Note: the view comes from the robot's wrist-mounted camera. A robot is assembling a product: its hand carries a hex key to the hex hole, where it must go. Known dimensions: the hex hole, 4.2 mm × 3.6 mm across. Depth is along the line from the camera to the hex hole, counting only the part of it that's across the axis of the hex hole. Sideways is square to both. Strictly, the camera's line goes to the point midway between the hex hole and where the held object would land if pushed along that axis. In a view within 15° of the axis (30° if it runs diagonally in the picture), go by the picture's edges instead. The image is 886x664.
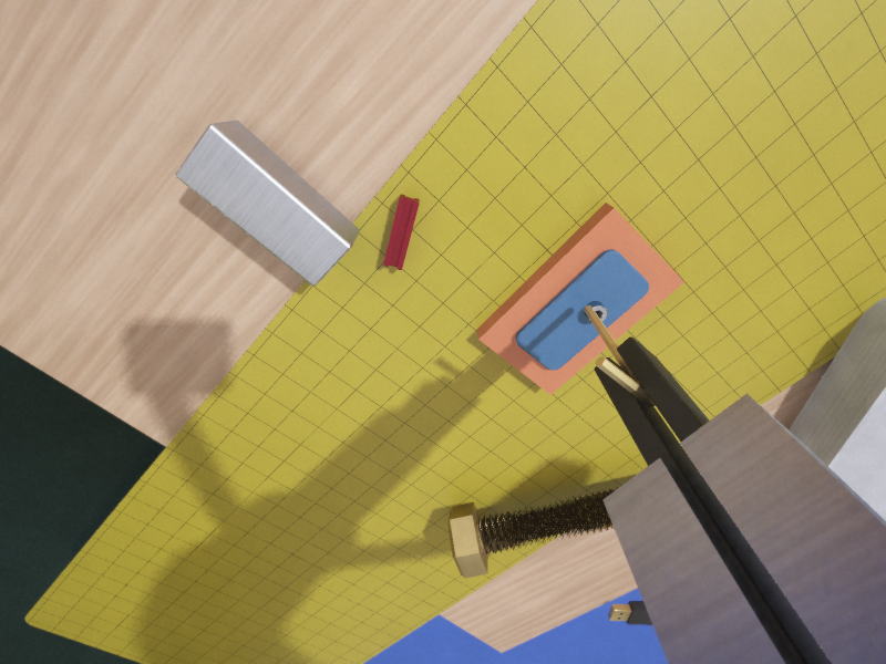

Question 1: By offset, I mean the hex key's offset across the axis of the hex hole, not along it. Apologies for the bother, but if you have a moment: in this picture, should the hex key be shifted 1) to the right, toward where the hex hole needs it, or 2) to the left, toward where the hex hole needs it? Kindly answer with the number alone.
1

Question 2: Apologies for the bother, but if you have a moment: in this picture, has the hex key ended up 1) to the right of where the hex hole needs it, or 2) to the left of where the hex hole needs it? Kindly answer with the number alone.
2

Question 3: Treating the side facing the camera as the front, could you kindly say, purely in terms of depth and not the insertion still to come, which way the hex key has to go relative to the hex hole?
Toward the back
